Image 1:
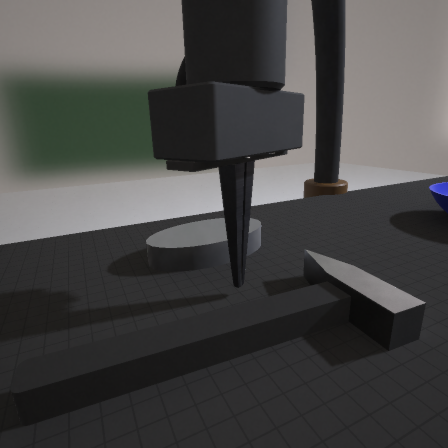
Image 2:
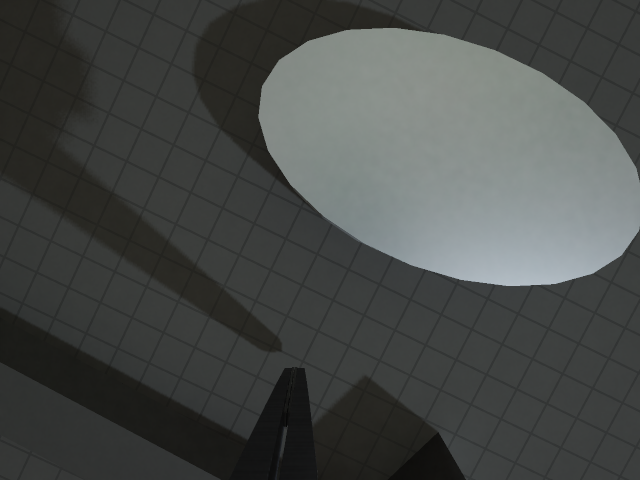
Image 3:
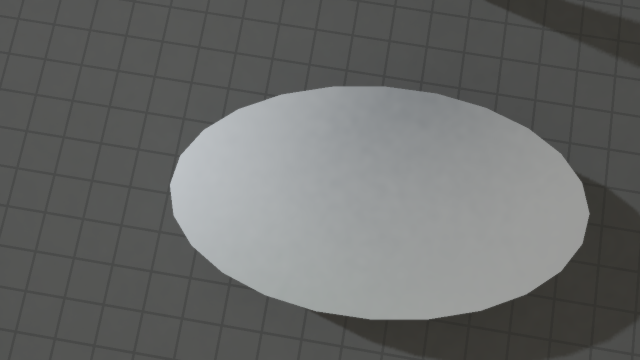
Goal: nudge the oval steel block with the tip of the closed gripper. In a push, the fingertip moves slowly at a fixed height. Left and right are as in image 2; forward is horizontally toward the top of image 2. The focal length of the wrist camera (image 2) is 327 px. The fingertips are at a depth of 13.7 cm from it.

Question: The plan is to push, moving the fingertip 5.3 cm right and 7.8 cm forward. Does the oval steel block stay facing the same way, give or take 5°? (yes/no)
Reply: yes

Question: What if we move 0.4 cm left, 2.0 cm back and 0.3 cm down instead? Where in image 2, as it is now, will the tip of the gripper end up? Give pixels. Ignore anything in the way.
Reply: (287, 416)
